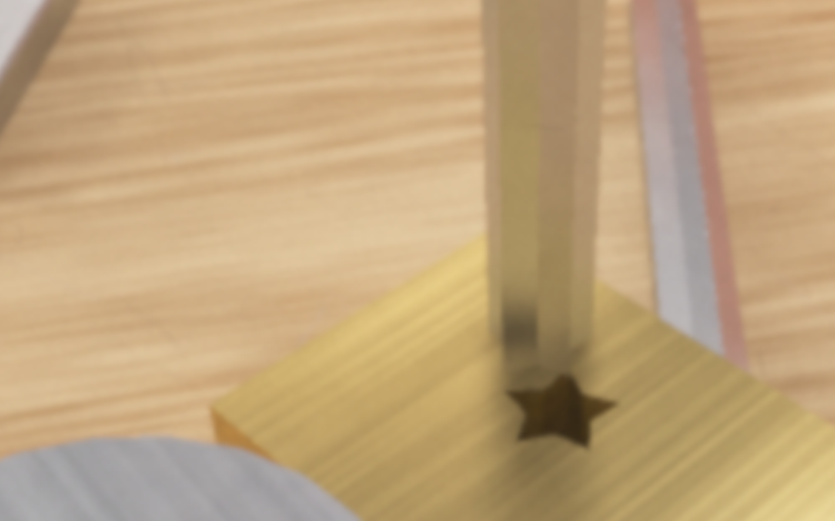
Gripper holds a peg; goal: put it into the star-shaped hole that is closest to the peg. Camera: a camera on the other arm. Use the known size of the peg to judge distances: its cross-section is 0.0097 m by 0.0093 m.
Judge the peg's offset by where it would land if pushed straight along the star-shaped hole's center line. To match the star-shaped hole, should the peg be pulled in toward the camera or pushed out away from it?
Pulled in

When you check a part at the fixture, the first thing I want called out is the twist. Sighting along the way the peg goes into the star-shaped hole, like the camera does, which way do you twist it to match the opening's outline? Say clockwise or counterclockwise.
clockwise

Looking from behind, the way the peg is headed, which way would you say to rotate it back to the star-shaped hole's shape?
Clockwise.

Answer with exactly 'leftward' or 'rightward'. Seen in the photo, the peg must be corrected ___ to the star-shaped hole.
rightward

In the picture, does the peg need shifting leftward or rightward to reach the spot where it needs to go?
It needs shifting rightward.

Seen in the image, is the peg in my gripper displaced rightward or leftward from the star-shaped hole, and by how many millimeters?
Leftward, 2.0 mm
